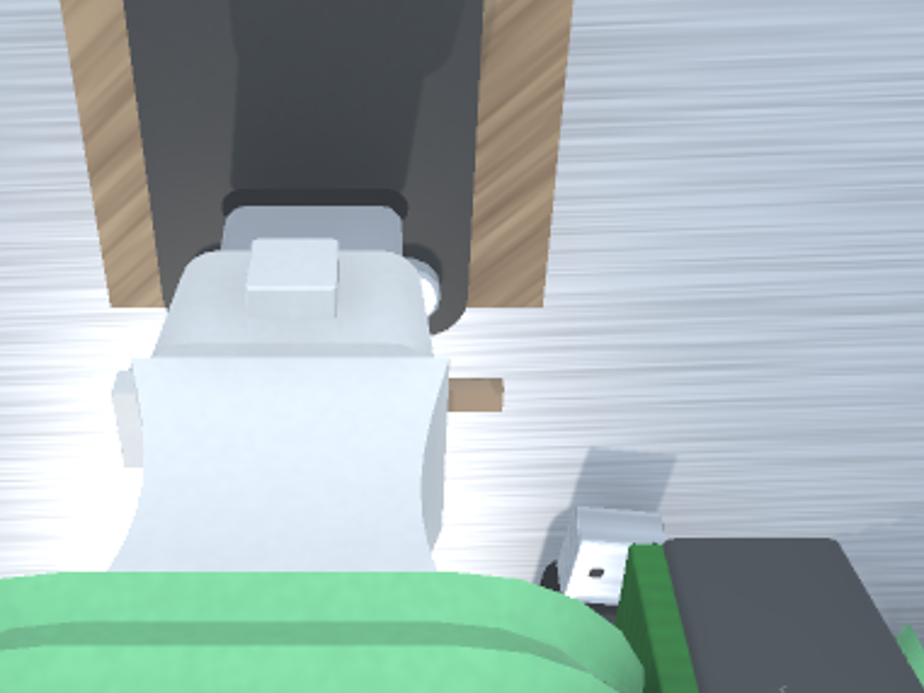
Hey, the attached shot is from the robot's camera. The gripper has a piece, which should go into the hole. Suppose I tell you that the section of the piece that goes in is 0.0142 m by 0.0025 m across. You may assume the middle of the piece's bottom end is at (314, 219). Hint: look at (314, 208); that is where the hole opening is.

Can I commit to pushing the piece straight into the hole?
Yes. It's lined up and straight, so push it straight in.
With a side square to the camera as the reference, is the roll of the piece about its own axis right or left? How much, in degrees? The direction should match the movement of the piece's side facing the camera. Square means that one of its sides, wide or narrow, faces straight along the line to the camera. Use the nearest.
6° left
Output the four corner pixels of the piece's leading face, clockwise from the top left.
(231, 206), (395, 206), (395, 231), (233, 231)
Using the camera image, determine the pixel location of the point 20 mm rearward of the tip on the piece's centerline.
(301, 374)
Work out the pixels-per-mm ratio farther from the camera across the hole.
10.4
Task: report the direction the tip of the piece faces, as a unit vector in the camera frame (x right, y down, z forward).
[0.00, -0.60, 0.80]
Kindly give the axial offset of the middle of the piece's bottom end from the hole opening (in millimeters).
1.6
